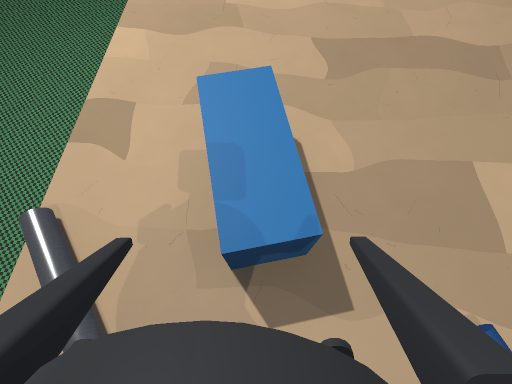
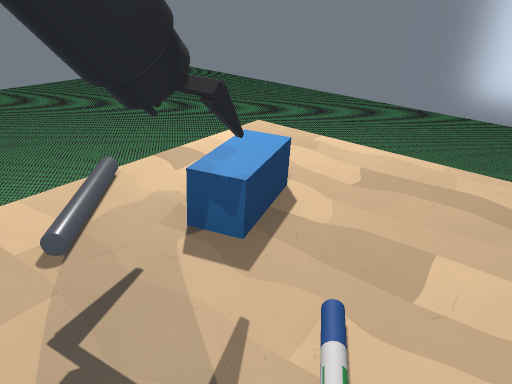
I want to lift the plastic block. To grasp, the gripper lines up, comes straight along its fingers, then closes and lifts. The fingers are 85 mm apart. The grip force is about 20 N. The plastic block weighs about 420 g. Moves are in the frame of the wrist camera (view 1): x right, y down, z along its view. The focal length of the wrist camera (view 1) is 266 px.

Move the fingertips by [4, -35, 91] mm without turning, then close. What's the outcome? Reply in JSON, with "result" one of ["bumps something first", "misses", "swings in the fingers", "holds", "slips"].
{"result": "holds"}

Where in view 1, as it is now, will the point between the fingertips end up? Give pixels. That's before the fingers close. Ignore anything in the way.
[252, 170]

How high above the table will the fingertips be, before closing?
35 mm

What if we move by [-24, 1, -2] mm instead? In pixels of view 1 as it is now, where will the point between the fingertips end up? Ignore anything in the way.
[178, 245]

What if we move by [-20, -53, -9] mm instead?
[182, 97]

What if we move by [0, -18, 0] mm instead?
[240, 194]

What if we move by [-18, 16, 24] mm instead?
[206, 265]

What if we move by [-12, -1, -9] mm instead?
[205, 242]

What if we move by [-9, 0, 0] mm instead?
[218, 241]

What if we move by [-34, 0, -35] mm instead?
[102, 265]
